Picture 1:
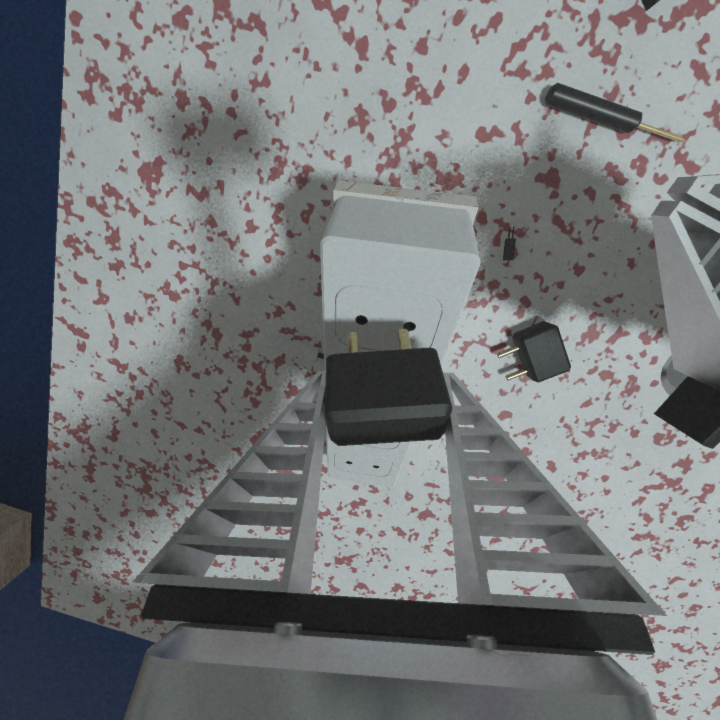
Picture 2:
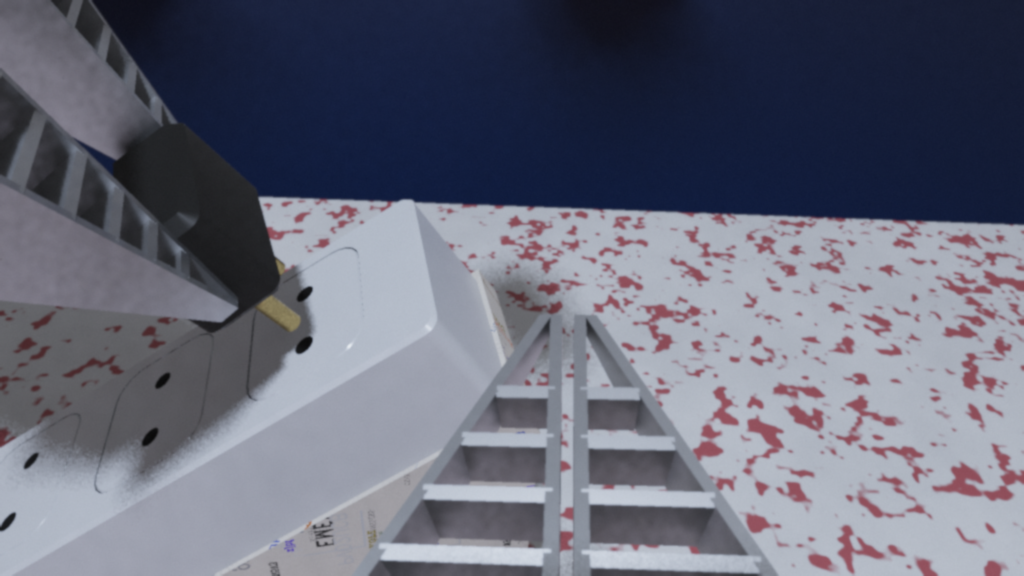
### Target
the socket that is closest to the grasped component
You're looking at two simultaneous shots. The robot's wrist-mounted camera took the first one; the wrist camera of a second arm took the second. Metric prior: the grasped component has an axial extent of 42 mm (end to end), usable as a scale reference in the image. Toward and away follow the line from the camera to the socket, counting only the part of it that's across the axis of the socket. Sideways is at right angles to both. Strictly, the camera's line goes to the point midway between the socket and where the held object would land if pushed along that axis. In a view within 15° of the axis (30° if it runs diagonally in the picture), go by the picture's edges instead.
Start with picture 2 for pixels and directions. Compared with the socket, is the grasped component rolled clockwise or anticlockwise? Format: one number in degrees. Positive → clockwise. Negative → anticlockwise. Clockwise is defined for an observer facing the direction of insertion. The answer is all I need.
-7

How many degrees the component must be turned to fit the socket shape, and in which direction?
7° clockwise

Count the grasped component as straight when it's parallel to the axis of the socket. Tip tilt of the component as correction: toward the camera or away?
As correction, the tip should be tilted 9° toward the camera.

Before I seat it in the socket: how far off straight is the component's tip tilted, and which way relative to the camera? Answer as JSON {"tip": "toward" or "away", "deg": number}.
{"tip": "away", "deg": 9}

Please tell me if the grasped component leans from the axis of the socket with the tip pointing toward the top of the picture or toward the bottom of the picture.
up

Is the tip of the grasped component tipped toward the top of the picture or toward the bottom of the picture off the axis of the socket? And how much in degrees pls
up, 4°

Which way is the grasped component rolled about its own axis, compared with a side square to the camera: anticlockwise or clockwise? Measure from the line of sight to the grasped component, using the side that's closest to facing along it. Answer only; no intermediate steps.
clockwise

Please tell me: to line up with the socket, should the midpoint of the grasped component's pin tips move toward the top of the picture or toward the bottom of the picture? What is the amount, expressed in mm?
down, 1 mm

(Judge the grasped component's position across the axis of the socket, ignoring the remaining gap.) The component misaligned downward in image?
No

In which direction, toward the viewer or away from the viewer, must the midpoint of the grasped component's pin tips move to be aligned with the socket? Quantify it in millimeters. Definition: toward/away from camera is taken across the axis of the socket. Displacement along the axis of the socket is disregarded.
toward, 2 mm

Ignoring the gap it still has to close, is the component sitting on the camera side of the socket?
No
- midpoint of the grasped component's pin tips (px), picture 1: [377, 333]
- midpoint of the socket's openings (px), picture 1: [385, 323]
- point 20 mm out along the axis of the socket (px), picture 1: [381, 361]
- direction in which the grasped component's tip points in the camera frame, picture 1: [-0.04, -0.75, 0.66]
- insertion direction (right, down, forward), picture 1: [0.13, -0.74, 0.66]
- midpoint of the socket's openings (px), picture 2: [304, 318]
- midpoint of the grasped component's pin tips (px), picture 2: [286, 296]
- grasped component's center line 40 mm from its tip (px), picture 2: [150, 191]
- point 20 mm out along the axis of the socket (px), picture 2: [245, 263]
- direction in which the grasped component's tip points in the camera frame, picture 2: [0.42, 0.52, 0.74]
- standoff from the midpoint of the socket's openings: 6 mm
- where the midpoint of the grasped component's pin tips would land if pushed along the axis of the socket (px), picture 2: [303, 312]
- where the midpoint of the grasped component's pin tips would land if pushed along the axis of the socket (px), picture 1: [379, 323]

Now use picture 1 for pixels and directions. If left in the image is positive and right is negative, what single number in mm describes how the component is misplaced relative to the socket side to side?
+3 mm

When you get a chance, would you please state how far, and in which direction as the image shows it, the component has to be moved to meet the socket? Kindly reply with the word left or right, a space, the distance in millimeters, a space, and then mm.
right 3 mm
